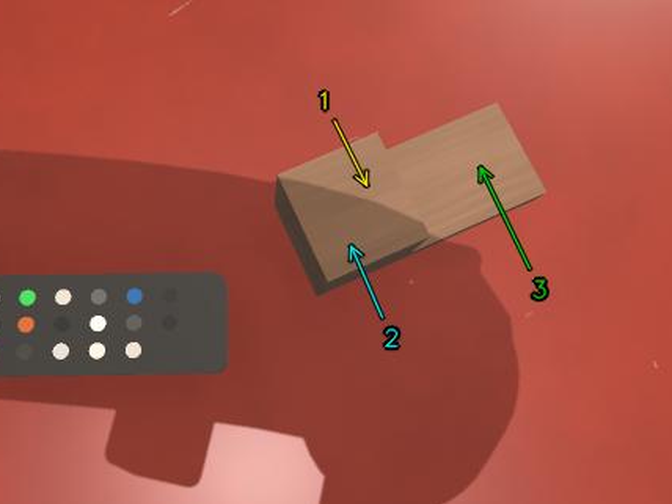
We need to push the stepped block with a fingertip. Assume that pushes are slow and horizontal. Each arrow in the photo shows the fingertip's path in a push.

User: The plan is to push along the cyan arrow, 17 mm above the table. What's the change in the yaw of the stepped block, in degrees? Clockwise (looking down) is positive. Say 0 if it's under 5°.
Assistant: 20
